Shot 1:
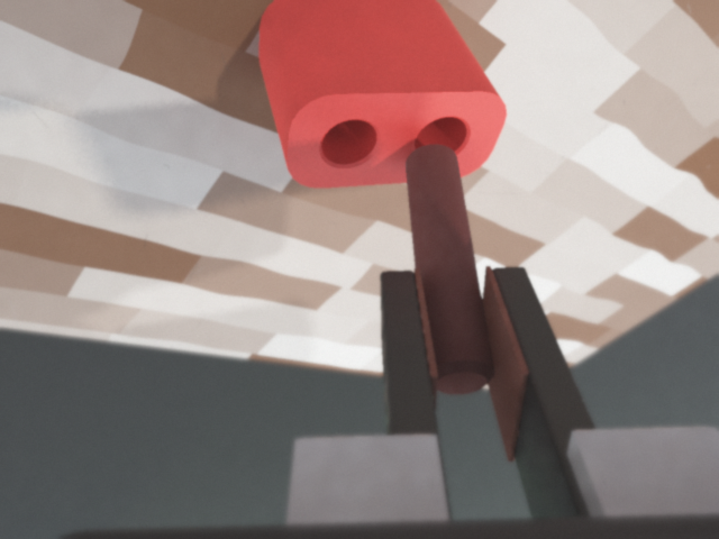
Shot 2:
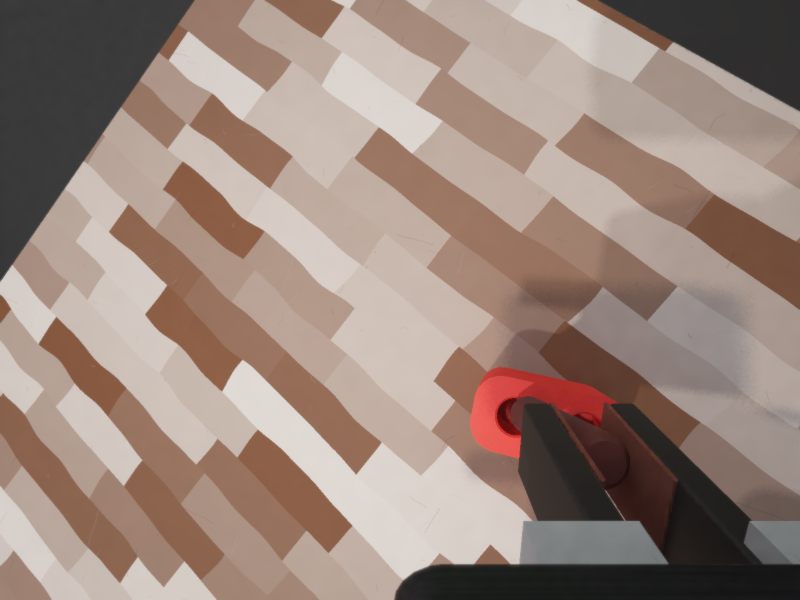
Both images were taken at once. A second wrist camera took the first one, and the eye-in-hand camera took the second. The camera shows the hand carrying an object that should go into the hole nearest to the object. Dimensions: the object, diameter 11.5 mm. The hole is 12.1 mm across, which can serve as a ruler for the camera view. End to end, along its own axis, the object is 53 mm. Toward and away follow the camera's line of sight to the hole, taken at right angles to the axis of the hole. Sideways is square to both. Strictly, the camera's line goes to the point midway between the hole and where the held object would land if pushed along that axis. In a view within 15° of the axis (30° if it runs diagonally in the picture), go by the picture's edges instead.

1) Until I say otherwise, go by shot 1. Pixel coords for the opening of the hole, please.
[441, 140]
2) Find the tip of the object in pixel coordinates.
[430, 159]
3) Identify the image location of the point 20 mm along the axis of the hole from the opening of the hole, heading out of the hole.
[475, 205]
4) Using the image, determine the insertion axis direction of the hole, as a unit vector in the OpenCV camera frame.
[-0.25, -0.77, 0.59]
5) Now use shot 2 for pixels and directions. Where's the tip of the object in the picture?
[527, 413]
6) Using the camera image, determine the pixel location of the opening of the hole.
[515, 417]
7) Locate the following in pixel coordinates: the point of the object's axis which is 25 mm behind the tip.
[554, 431]
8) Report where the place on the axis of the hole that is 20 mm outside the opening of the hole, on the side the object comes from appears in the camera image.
[517, 430]
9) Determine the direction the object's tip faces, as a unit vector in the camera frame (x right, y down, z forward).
[0.00, 0.07, 1.00]
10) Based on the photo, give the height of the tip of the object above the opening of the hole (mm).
3 mm
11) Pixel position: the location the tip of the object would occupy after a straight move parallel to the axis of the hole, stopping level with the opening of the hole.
[526, 412]
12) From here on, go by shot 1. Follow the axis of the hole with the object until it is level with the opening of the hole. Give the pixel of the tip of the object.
[426, 149]
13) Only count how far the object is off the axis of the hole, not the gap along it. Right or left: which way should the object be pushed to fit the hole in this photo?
It should be pushed to the right.
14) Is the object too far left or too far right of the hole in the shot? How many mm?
Left, 4 mm
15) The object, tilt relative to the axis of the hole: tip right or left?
right
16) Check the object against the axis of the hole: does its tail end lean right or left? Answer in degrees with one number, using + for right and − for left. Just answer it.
-12
